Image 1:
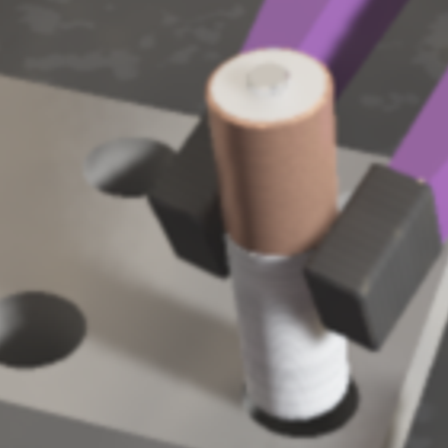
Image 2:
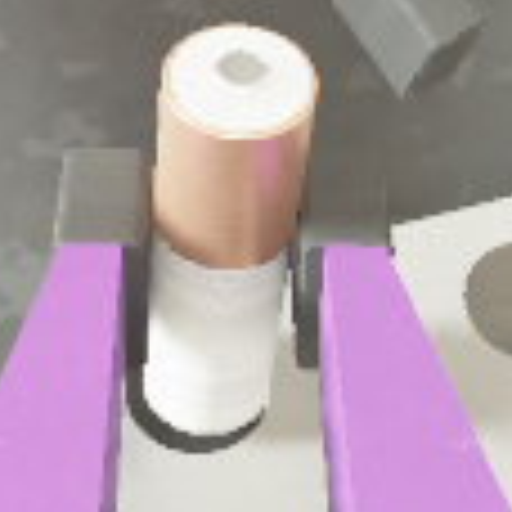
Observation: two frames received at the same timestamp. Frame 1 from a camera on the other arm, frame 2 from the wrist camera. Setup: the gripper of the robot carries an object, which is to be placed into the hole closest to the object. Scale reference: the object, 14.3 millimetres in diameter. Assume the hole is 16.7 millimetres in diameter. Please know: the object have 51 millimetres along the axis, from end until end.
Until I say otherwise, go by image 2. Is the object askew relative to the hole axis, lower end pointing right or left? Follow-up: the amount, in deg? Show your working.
Lower end at (206, 382)
50 mm back along its center line: (240, 77)
If it were straight, that would be at (209, 118)
The difference has a component of 31.4 px right
At about 11.13 px/mm, that's 31.4 / 11.13 = 2.8 mm
Its upper end leans asin(2.8 / 50) = 3° that way, so its lower end points left
Answer: Left, 3 deg
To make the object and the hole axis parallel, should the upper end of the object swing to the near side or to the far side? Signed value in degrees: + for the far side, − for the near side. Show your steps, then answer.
Lower end at (206, 382)
50 mm back along its center line: (240, 77)
If it were straight, that would be at (209, 118)
The difference has a component of 43.2 px to the far side
At about 8.89 px/mm, that's 43.2 / 8.89 = 4.9 mm
Its upper end leans asin(4.9 / 50) = 6° that way, so its lower end points to the near side
Answer: -6
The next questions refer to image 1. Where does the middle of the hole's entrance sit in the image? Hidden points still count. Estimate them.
(300, 395)
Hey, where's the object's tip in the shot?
(296, 381)
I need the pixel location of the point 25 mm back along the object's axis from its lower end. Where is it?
(284, 249)
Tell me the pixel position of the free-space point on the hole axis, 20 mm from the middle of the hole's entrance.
(306, 288)
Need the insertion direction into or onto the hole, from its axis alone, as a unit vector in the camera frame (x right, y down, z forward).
[-0.04, 0.65, 0.76]
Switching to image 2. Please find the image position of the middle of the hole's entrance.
(197, 387)
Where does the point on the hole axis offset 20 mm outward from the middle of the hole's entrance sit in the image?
(197, 298)
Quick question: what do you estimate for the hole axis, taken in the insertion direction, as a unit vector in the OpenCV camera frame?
[-0.02, 0.54, 0.84]
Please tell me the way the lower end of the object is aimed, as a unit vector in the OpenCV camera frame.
[-0.08, 0.61, 0.79]
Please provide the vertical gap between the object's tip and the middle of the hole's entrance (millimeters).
1.9 mm
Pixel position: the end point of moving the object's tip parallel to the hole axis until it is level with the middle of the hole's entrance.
(206, 390)
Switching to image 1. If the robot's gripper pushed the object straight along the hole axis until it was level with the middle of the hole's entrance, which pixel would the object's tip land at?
(296, 391)
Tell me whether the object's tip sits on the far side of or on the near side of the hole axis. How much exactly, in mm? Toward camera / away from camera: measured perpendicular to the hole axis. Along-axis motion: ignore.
Far side, 0.8 mm
